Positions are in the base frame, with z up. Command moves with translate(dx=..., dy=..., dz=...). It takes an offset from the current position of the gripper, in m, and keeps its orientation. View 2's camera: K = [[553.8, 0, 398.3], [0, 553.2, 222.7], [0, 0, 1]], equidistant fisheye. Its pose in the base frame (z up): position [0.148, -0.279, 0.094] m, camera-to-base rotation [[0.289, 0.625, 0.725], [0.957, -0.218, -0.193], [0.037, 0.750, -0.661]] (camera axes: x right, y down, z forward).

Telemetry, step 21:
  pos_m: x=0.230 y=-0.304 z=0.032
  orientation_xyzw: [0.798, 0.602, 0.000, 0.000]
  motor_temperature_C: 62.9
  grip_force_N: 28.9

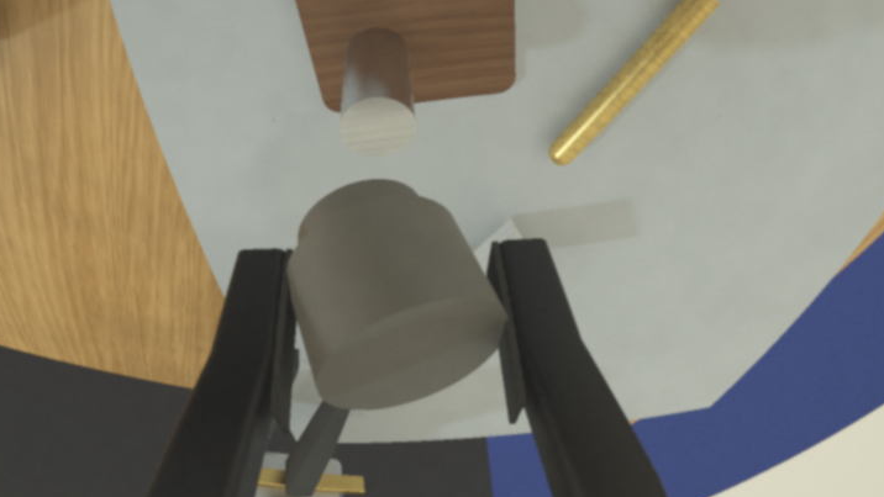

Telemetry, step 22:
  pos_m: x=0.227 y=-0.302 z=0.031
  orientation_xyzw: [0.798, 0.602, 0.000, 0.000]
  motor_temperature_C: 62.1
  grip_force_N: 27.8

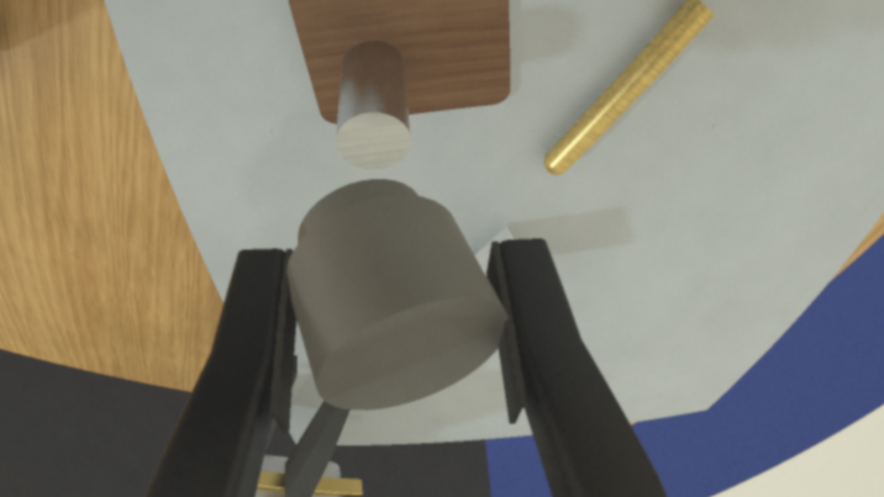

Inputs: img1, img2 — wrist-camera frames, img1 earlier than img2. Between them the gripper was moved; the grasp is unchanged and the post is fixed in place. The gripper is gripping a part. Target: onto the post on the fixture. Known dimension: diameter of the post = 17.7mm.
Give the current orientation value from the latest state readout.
[0.798, 0.602, 0.000, 0.000]
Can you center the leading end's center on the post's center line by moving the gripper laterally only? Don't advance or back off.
translate(dx=0.003, dy=0.002, dz=0.000)
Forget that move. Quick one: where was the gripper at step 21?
x=0.230 y=-0.304 z=0.032
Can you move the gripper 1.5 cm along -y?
translate(dx=0.000, dy=-0.015, dz=0.000)
